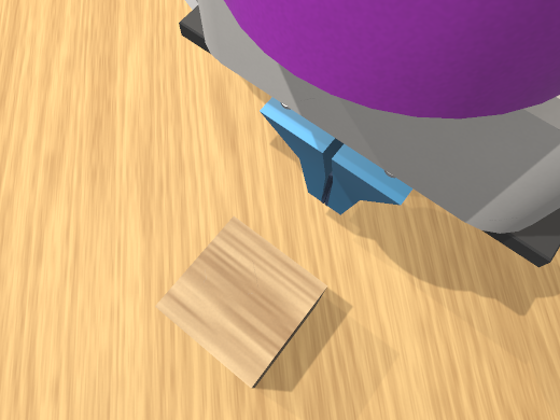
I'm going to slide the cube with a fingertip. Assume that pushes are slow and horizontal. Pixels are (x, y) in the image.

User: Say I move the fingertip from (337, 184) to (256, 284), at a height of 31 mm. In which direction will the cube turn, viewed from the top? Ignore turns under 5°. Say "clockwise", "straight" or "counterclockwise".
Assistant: straight
